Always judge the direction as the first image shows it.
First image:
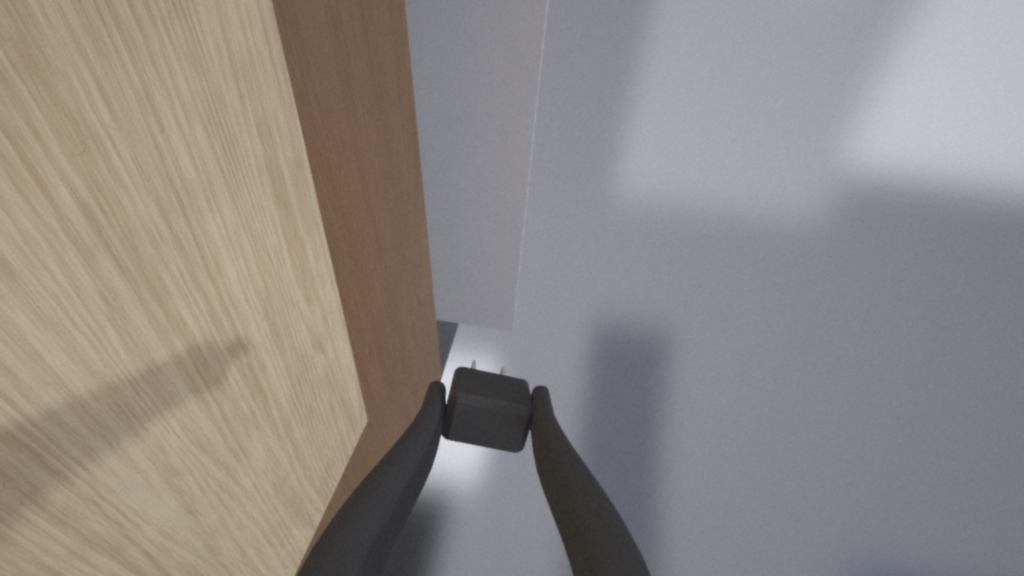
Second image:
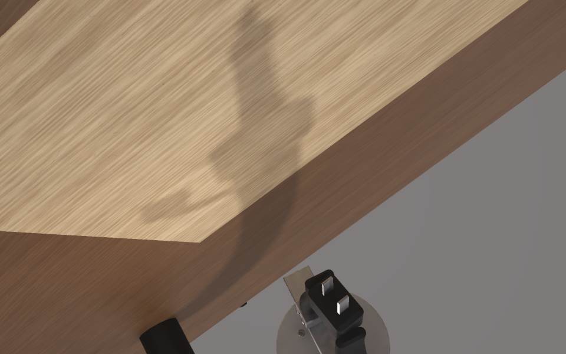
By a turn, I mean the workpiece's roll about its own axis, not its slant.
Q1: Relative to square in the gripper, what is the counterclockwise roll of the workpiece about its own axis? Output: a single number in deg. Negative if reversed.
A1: -11
